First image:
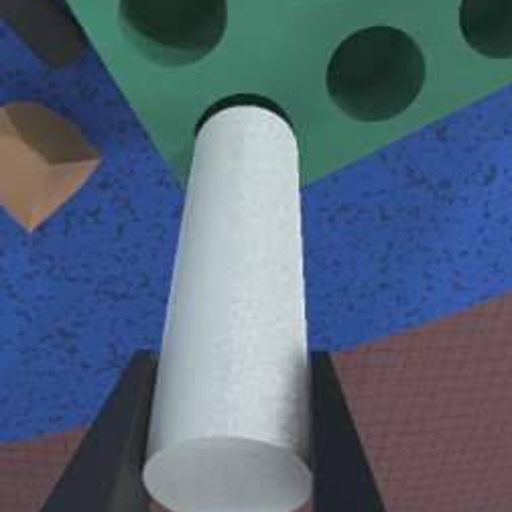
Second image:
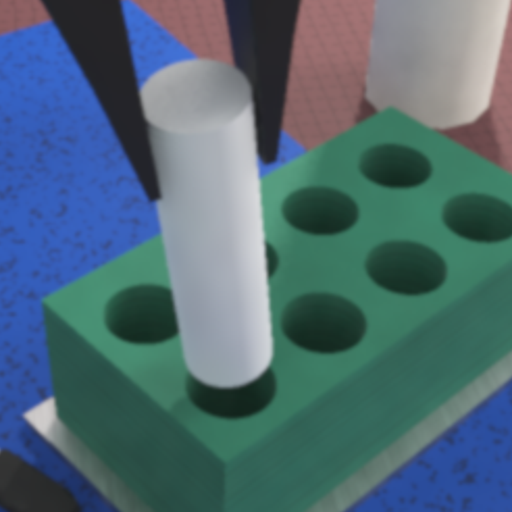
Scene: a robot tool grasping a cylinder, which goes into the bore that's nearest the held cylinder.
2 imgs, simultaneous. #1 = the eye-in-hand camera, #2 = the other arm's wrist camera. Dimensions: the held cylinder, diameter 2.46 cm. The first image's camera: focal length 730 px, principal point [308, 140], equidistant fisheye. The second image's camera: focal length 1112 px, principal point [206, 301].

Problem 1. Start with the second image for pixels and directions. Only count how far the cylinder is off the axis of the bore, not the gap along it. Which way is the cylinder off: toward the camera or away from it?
Away from the camera, 2.3 mm.

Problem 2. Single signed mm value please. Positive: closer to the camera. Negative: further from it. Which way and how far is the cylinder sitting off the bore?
-2.3

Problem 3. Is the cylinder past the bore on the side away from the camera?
Yes

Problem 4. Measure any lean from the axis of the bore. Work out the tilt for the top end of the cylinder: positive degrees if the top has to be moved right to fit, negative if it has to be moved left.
+6°

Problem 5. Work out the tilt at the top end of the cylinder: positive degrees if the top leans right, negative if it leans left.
-6°

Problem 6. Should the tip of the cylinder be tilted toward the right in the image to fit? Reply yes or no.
no

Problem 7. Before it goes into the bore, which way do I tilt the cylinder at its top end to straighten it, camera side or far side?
Far side

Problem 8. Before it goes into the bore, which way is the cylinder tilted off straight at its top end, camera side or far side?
Camera side

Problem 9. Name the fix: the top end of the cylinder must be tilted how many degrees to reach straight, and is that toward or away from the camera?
7 degrees away from the camera

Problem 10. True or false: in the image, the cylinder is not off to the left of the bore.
False
